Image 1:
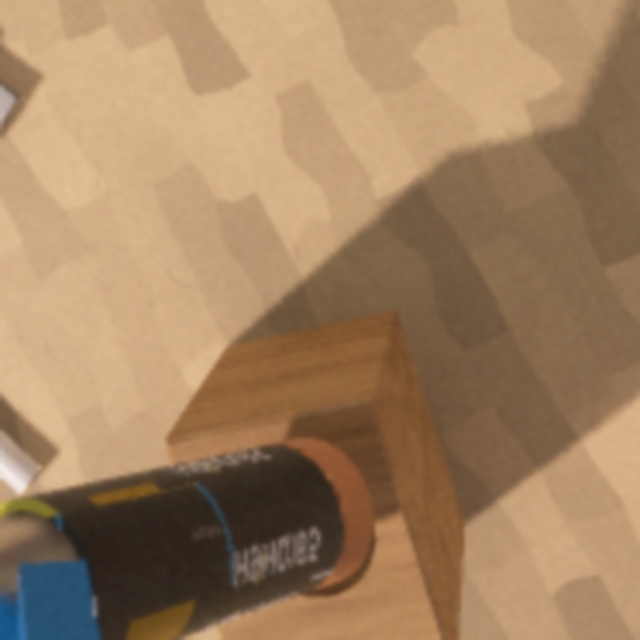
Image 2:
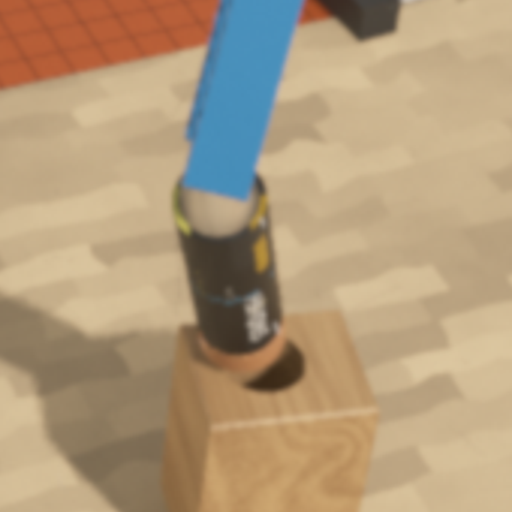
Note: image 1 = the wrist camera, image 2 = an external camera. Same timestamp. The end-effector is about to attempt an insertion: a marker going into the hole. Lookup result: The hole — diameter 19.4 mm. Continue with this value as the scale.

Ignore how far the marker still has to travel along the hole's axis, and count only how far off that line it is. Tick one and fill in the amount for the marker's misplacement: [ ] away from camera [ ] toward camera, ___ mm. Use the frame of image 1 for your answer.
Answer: Toward camera, 5.5 mm
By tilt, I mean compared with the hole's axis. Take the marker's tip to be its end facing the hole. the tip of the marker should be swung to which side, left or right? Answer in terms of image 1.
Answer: left
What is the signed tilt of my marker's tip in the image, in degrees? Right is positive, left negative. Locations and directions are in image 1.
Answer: 24°
